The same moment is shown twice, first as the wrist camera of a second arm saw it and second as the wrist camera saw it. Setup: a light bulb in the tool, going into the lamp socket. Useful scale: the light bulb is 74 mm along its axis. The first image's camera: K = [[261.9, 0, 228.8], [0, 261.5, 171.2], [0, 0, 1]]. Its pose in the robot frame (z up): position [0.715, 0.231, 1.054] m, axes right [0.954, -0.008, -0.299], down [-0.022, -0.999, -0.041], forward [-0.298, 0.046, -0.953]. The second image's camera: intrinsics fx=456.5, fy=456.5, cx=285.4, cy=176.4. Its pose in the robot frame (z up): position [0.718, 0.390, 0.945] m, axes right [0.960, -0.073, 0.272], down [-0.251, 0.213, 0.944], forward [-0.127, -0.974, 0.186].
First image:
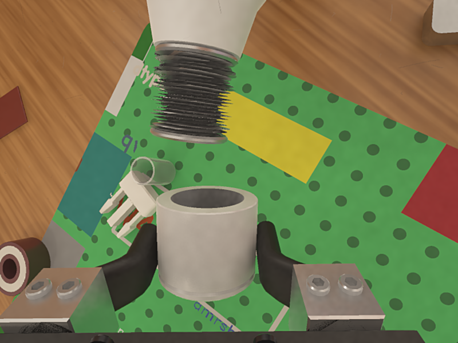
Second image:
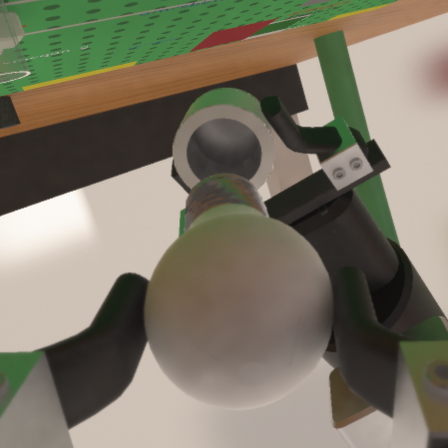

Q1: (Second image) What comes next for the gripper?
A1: Tilt the light bulb's tail end 7 degrees to the left and 2 degrees away from the viewer, pivoting on its leading end. Move the light bulb 3 mm to the left and 10 mm toward the viewer. Then guide it straight in.
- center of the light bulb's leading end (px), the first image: (189, 137)
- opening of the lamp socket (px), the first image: (207, 196)
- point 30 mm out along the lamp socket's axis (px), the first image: (208, 115)
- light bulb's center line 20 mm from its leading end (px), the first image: (195, 73)
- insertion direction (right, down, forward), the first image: [-0.02, 0.98, 0.17]
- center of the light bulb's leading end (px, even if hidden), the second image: (224, 207)
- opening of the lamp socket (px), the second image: (224, 154)
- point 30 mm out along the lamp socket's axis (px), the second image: (219, 187)
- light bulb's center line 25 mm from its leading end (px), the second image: (230, 244)
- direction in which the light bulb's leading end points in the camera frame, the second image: [-0.19, -0.35, 0.92]
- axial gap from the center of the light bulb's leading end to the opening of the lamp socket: 23 mm
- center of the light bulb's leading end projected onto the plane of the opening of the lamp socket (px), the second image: (227, 181)
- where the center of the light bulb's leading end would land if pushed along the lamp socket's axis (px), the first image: (190, 204)
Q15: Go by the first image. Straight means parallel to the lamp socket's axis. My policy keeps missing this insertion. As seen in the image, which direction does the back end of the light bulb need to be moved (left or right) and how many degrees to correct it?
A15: Left, 6 degrees
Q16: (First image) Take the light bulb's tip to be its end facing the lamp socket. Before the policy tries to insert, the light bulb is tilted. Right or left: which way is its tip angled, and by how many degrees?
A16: Left, 6 degrees
